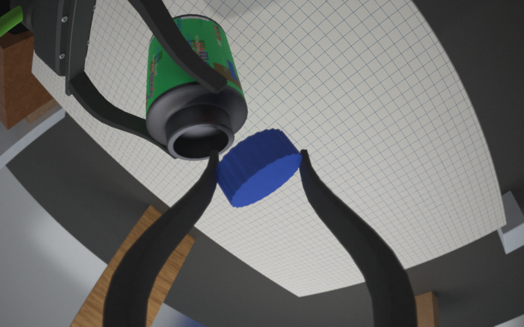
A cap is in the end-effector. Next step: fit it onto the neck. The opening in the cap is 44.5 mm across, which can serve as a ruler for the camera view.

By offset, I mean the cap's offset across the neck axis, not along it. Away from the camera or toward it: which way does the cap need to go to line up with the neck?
away

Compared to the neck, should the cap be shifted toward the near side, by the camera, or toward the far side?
Toward the far side, 4 mm.

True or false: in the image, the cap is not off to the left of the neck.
True

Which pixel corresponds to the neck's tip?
(201, 144)

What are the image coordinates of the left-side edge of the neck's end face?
(169, 151)

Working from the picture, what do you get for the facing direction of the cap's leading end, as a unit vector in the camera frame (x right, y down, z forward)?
[-0.54, -0.76, 0.37]

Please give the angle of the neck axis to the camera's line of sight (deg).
58

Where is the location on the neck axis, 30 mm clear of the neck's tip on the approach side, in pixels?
(208, 188)

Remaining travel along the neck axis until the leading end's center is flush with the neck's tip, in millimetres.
19 mm

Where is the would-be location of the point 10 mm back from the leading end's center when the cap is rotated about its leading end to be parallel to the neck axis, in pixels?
(254, 173)

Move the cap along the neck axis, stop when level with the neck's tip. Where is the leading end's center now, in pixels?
(243, 131)
